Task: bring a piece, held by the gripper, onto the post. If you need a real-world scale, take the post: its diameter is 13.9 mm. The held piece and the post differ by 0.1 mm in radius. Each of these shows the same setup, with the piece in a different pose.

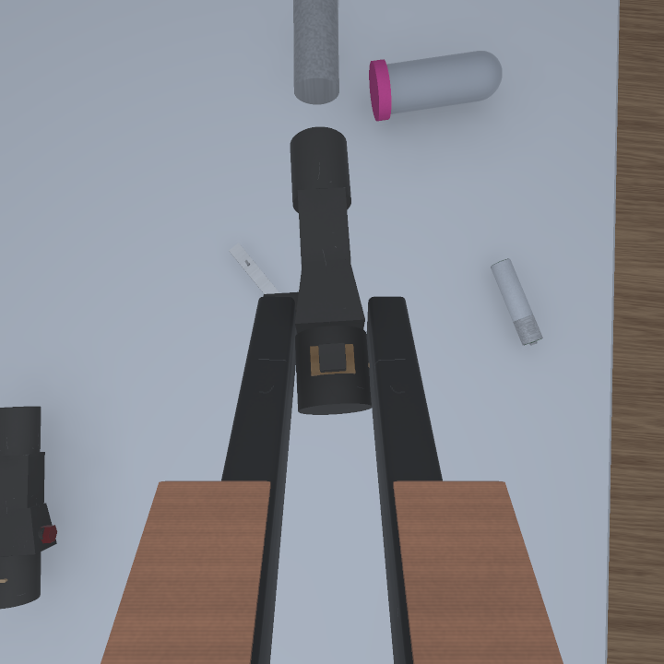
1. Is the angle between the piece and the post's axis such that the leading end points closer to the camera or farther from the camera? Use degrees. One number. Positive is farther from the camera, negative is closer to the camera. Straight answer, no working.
+8.1
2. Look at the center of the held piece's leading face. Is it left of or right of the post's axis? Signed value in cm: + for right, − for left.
+0.03
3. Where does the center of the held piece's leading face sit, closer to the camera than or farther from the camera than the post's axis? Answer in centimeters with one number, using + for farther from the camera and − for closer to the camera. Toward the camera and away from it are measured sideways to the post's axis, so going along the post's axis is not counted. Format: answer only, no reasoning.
+1.22
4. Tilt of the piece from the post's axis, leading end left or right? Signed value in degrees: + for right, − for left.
-2.5
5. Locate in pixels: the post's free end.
[316, 91]

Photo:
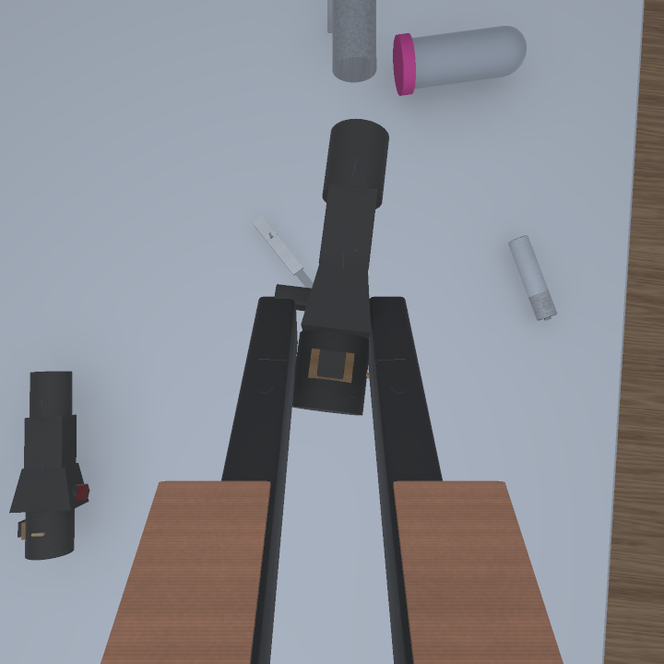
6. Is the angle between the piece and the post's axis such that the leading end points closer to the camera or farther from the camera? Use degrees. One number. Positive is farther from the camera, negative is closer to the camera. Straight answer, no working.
+5.5
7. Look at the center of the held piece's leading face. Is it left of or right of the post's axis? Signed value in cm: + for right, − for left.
+0.16
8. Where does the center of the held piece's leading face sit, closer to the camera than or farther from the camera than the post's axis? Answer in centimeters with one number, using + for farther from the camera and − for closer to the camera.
+0.19
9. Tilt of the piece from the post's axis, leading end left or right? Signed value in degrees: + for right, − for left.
+6.7
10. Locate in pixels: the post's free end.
[354, 70]

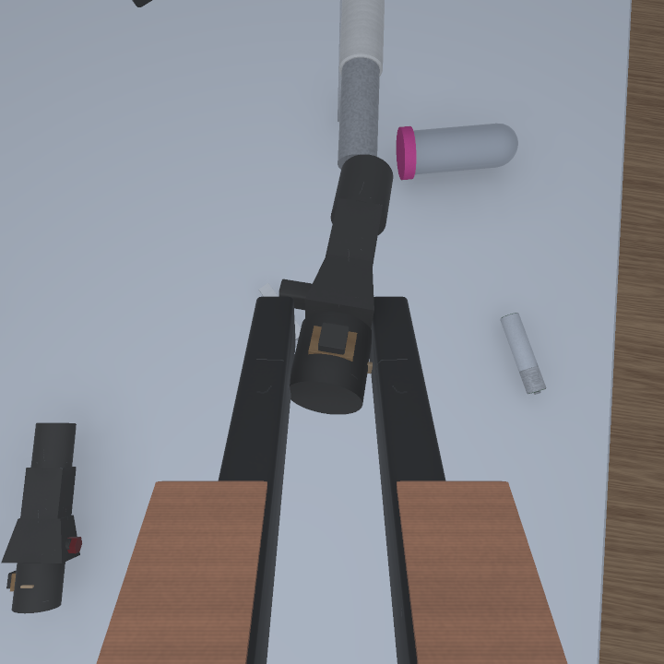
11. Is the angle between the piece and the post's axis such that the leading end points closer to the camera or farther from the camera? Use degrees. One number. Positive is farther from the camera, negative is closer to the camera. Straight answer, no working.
+19.2
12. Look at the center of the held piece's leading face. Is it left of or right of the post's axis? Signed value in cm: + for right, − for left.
+0.35
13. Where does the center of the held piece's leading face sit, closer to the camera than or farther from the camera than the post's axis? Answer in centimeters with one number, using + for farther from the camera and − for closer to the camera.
+0.02
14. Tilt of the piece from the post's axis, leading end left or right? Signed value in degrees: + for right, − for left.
+6.5
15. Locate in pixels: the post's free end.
[357, 164]

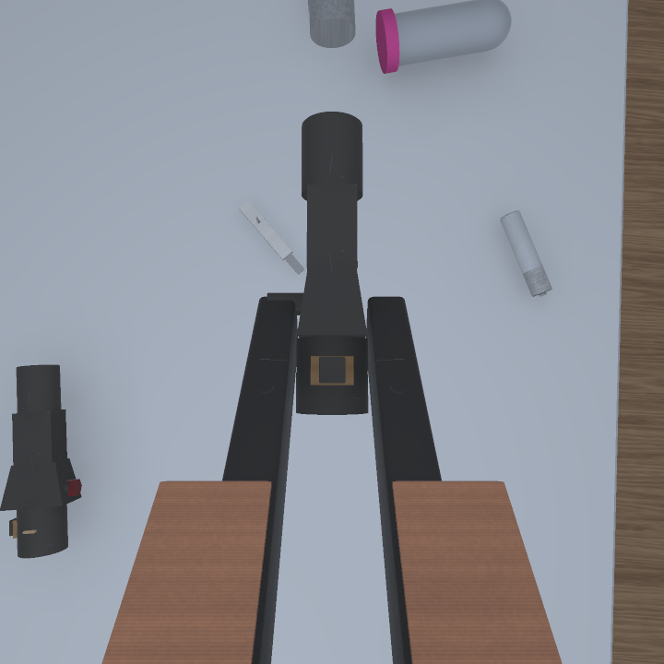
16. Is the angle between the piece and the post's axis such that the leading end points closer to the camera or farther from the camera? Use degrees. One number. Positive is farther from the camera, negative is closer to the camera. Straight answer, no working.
0.0
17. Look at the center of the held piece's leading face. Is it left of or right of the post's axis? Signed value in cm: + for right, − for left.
-0.13
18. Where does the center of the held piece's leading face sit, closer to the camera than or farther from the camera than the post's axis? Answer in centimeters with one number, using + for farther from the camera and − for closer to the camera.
+0.25
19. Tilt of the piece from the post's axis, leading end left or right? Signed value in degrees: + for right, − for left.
+2.1
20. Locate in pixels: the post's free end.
[332, 34]

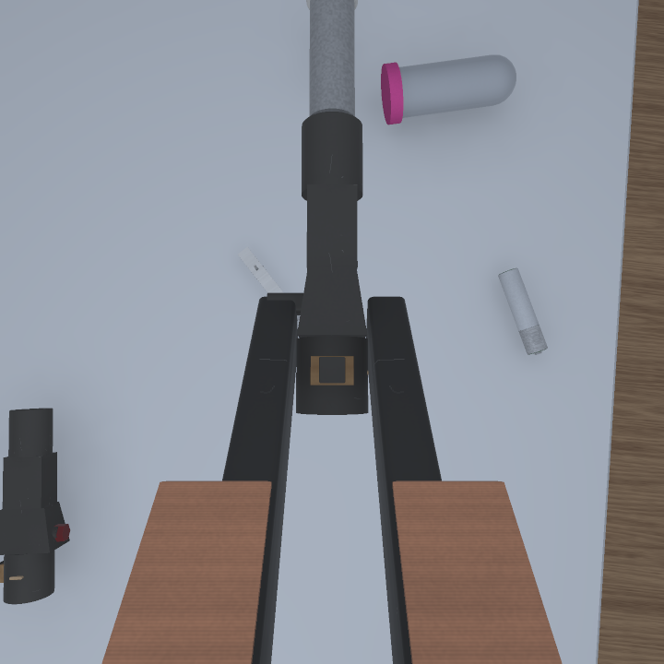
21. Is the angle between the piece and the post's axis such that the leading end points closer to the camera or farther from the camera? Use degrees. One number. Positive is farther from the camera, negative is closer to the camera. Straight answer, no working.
0.0
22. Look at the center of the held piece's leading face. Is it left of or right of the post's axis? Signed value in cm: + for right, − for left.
0.00
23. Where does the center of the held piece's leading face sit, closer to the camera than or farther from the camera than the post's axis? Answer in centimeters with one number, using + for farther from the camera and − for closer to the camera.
0.00
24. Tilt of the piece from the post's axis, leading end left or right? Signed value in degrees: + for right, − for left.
0.0
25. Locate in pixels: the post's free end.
[332, 119]
